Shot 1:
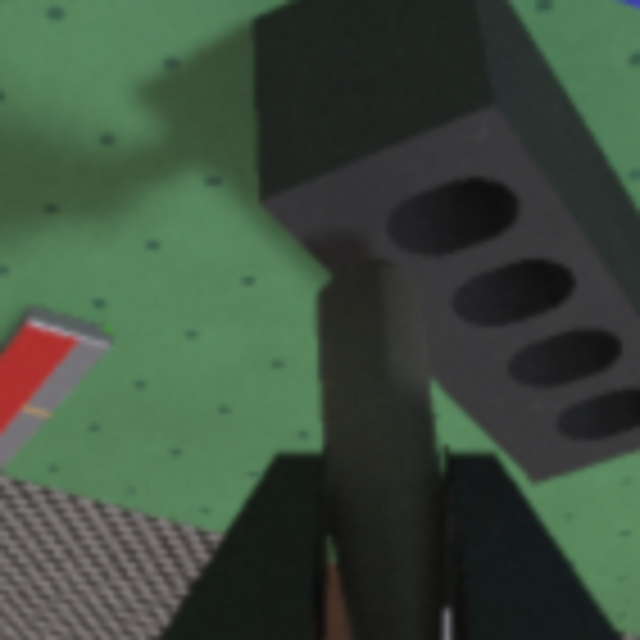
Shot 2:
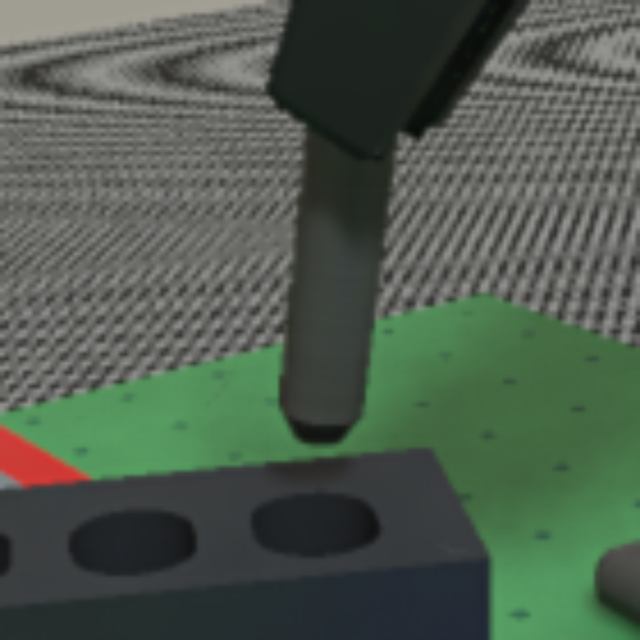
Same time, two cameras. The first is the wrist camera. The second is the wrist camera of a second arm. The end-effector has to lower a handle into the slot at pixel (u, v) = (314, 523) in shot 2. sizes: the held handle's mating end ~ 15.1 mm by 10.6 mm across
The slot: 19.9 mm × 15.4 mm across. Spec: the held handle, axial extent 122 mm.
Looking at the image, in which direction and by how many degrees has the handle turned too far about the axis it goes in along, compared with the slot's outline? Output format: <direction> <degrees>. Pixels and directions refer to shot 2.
clockwise 6
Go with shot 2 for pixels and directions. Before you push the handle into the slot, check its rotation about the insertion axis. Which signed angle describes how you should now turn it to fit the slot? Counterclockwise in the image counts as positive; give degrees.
+6°
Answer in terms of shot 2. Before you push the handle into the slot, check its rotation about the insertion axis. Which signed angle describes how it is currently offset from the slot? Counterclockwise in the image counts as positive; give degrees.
-6°
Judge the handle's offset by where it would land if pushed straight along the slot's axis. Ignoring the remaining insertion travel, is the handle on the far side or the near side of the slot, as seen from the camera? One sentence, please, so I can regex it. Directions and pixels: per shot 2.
It is on the far side.
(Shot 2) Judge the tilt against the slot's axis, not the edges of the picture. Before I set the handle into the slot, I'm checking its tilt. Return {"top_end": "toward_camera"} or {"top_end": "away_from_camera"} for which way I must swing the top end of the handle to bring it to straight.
{"top_end": "away_from_camera"}
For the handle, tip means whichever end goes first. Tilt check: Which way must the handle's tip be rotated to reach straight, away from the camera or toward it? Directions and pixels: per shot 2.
The tip must be rotated 3° toward the camera.
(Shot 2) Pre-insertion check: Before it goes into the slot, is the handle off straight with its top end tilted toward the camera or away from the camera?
Its top end is tilted 3° toward the camera.
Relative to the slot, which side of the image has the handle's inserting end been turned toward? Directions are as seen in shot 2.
Left
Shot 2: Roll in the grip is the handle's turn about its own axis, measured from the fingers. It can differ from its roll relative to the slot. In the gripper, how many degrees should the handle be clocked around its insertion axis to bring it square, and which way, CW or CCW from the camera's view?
23° CW
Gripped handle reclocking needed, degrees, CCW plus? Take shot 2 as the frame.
-23°
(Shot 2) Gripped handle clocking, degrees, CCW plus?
+23°
